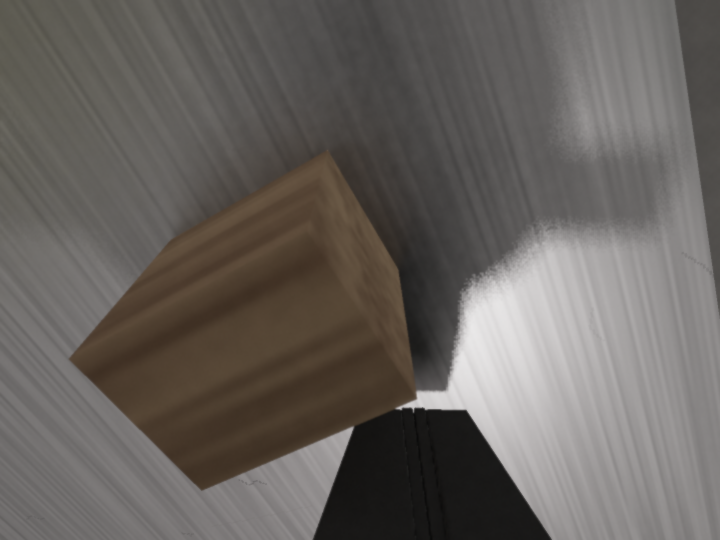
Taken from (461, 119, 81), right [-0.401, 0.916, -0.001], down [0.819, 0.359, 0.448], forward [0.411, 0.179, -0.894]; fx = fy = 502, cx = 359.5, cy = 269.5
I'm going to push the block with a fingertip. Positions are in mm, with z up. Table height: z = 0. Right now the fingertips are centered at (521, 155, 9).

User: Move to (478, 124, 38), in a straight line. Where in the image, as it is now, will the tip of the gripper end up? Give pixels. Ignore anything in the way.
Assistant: (338, 226)

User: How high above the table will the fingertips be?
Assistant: 38 mm

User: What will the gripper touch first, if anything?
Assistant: The block
